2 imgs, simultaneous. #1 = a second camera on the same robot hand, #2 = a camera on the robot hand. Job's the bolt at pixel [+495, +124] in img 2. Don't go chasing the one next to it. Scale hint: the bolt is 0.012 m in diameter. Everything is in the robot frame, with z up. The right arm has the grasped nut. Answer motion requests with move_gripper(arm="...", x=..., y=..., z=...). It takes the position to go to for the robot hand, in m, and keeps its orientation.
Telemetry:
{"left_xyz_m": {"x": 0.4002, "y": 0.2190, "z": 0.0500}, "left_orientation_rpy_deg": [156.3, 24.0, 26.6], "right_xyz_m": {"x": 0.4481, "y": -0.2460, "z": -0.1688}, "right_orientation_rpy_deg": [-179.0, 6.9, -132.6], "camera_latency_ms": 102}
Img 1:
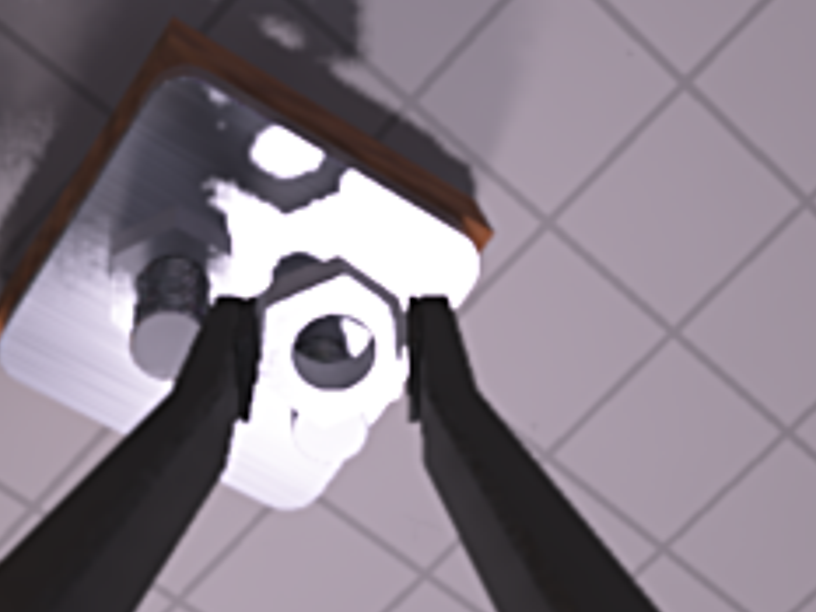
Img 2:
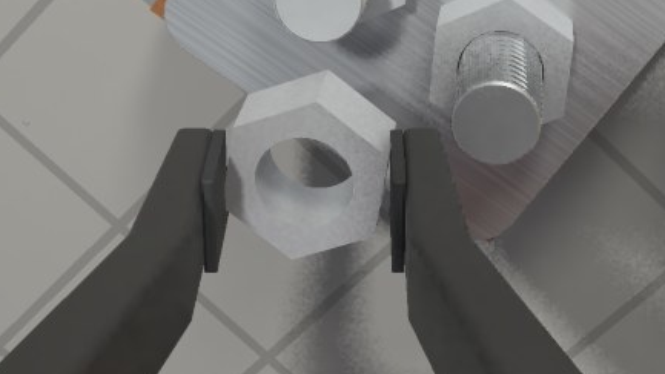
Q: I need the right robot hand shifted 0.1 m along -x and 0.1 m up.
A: move_gripper(arm="right", x=0.3481, y=-0.2460, z=-0.0688)
